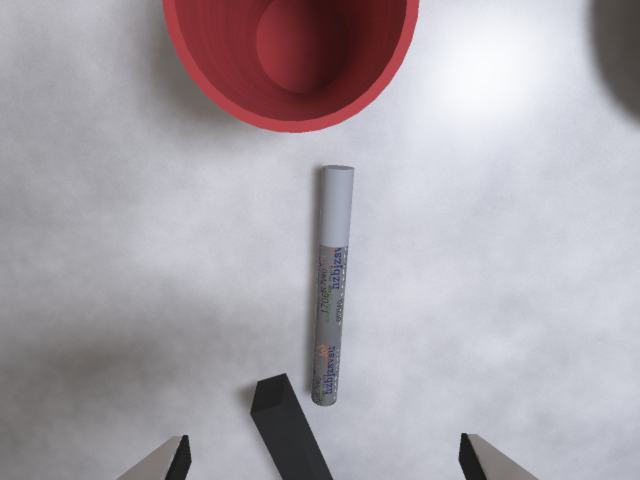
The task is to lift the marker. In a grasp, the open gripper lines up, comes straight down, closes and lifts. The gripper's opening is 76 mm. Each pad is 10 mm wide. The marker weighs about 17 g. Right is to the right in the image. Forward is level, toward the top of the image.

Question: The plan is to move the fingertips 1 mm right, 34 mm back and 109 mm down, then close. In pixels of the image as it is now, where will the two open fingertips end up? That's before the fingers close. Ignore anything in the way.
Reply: [257, 342] and [391, 341]

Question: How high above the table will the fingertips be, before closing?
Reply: 14 mm

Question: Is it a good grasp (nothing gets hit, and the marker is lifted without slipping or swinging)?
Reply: No

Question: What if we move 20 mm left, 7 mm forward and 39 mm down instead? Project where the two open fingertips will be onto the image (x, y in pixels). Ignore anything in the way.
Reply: [166, 348] and [373, 346]

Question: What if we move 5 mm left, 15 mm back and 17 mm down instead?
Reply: [196, 443] and [423, 441]
